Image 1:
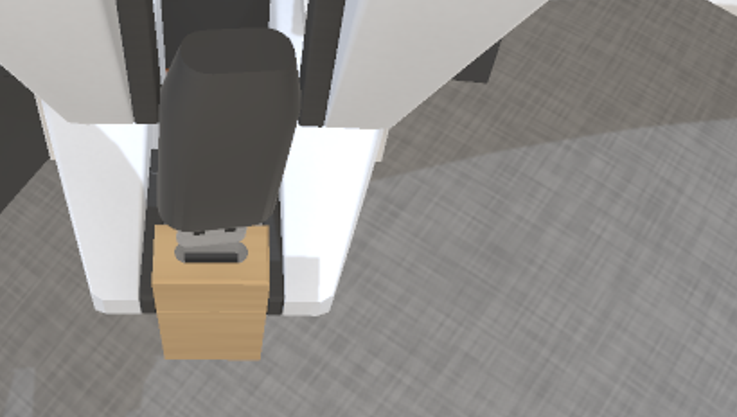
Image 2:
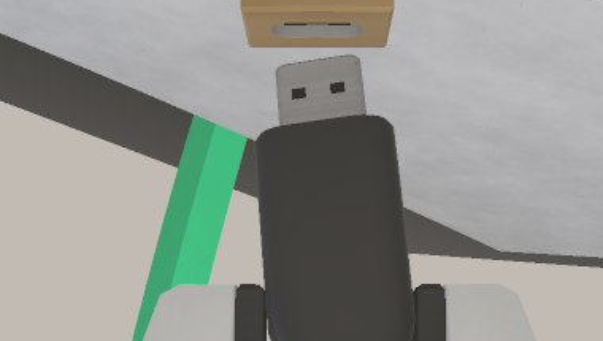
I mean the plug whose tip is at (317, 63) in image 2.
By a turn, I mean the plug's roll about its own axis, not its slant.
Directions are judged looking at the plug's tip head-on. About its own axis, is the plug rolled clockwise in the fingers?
Yes
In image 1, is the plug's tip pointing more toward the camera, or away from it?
Away
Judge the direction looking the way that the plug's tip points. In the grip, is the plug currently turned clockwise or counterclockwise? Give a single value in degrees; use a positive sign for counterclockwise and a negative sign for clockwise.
11.1
